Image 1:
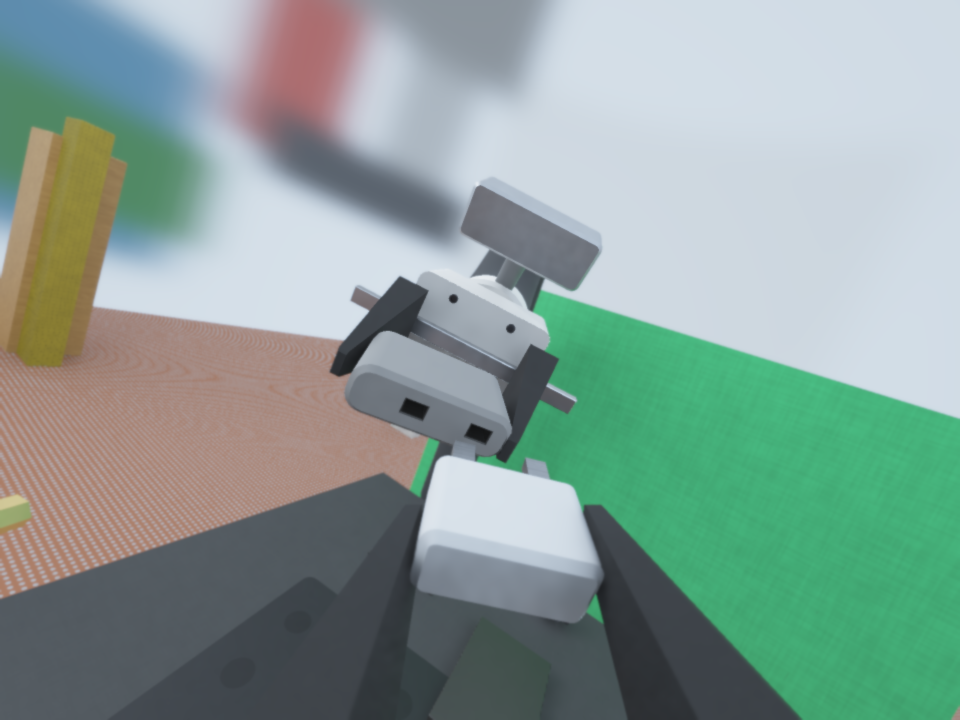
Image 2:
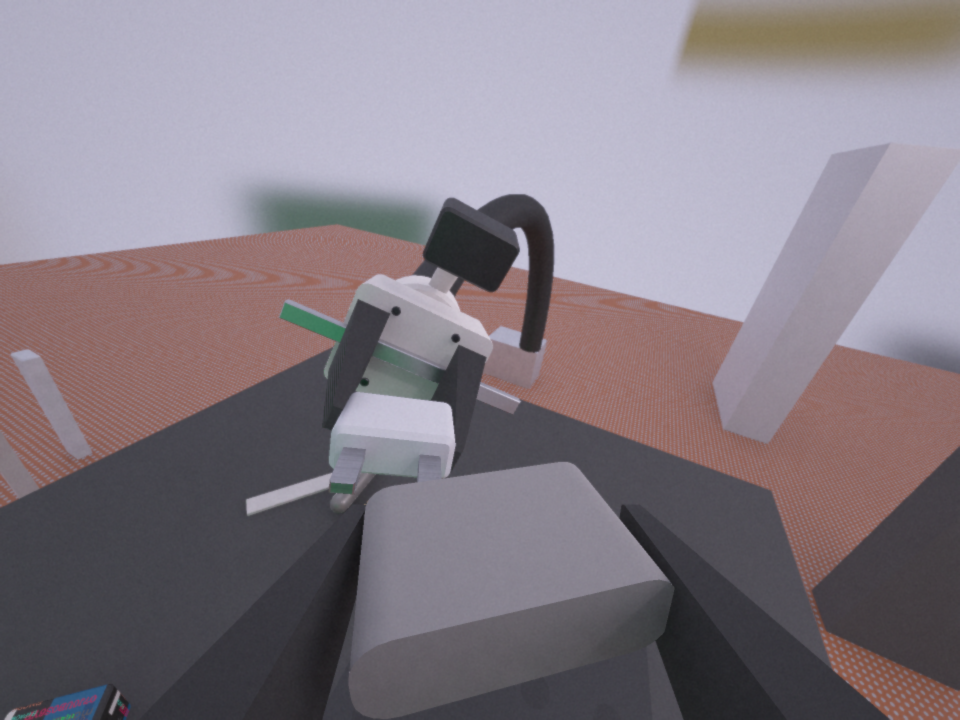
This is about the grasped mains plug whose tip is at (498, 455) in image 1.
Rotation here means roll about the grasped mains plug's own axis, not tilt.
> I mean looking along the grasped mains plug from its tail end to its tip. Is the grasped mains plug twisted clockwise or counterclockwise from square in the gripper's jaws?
Clockwise
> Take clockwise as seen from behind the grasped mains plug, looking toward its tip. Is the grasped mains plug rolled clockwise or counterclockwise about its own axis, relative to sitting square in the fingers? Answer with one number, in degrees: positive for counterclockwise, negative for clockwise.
-16
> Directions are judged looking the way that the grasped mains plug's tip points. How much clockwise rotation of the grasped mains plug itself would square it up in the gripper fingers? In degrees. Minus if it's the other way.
-16
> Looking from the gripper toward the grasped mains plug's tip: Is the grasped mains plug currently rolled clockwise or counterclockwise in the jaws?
Clockwise
